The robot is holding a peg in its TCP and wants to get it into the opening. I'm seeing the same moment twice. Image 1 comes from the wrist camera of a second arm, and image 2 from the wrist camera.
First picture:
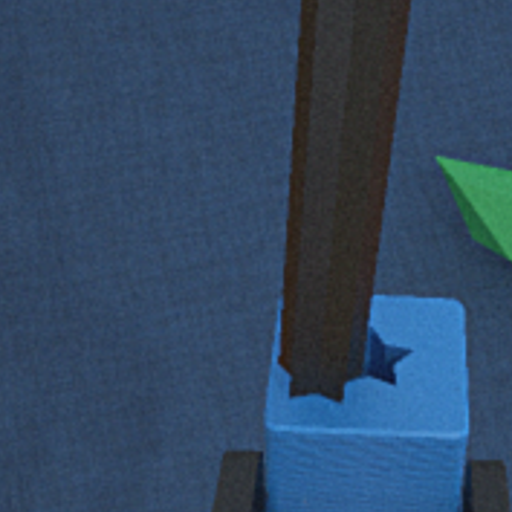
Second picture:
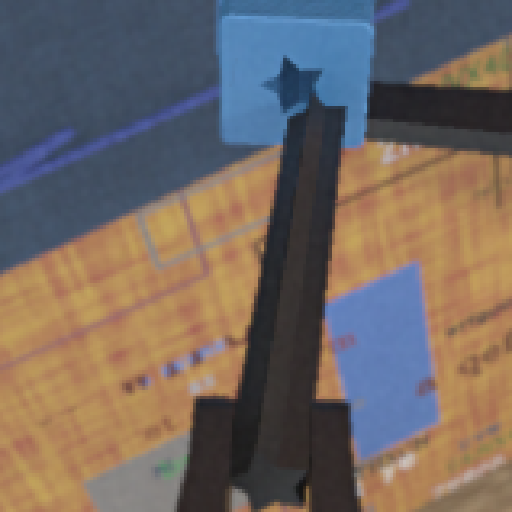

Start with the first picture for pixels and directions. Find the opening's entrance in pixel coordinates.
(369, 358)
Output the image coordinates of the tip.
(319, 377)
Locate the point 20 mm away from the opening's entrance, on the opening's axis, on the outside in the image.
(376, 207)
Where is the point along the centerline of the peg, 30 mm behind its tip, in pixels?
(344, 119)
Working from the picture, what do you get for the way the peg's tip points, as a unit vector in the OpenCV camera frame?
[-0.15, 0.73, 0.66]
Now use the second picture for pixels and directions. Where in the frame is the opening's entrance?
(294, 86)
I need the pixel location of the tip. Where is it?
(319, 120)
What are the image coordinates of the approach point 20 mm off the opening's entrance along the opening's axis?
(293, 164)
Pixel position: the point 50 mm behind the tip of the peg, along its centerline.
(290, 325)
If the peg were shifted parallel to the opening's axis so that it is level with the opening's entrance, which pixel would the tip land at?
(319, 118)
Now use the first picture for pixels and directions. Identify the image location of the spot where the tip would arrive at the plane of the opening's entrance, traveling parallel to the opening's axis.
(319, 381)
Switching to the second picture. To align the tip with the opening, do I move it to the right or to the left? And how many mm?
left, 3.7 mm
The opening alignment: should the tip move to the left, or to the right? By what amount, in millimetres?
left, 3.7 mm
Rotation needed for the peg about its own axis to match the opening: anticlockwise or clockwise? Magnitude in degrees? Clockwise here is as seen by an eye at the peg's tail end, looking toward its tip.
anticlockwise, 2°
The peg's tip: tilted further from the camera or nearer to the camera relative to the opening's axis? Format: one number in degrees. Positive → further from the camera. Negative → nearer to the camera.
+4
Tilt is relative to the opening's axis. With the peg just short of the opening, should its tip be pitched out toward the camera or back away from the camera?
Out toward the camera
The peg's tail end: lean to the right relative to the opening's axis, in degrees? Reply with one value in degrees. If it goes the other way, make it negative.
-4
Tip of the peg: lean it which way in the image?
Left
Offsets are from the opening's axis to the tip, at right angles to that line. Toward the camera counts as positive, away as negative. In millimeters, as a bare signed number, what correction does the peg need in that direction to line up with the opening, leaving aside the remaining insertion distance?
5.4
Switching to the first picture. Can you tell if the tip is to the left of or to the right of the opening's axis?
left
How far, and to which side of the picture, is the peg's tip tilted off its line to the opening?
4° to the left
